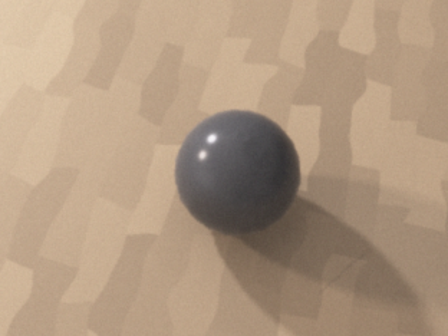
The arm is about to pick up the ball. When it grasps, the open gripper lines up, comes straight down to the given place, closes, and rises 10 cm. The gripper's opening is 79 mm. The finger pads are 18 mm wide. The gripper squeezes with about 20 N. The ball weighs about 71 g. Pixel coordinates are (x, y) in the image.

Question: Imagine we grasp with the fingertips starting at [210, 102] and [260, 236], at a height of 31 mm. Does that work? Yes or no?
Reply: Yes
